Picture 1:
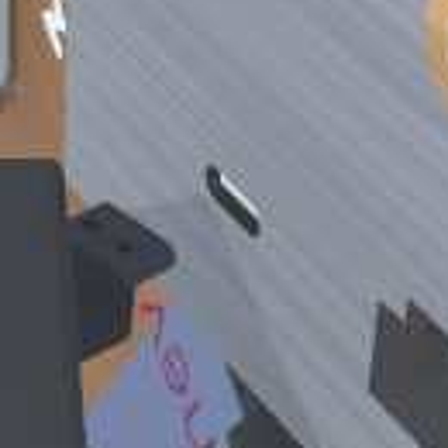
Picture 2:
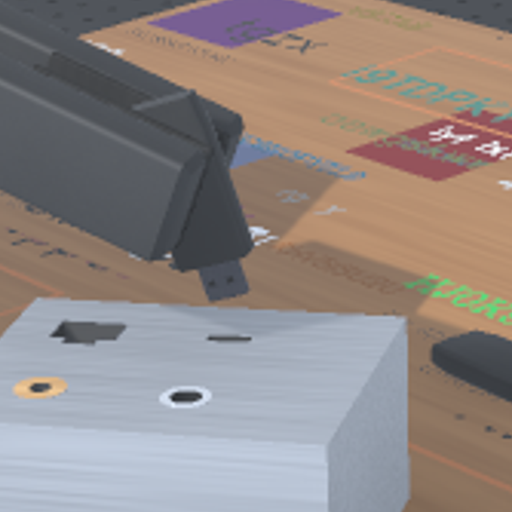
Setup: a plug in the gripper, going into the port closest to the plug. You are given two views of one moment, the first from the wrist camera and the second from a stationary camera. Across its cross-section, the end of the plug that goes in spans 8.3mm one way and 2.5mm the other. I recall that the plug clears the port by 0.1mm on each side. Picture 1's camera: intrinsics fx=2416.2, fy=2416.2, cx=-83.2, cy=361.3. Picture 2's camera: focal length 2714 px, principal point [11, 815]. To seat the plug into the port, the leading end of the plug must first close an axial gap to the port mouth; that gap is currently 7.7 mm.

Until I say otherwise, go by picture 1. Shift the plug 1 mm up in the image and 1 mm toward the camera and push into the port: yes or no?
No. Tilt the plug's rear end 10° up in the image and 14° away from the camera, pivoting on its tip. Turn it 4° counterclockwise, as seen from its rear end. Then make that move, and slide it straight in.
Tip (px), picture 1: [138, 233]
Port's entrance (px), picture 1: [232, 200]
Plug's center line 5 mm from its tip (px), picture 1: [89, 257]
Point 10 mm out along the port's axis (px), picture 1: [112, 229]
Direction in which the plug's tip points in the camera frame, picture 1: [0.77, -0.38, 0.51]
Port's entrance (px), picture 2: [229, 338]
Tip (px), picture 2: [229, 296]
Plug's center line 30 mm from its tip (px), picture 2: [173, 139]
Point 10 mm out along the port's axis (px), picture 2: [226, 286]
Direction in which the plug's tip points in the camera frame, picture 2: [0.36, 0.84, 0.41]
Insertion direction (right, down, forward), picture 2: [0.09, 0.85, 0.53]
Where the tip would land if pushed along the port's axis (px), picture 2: [231, 336]
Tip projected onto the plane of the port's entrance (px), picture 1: [230, 211]
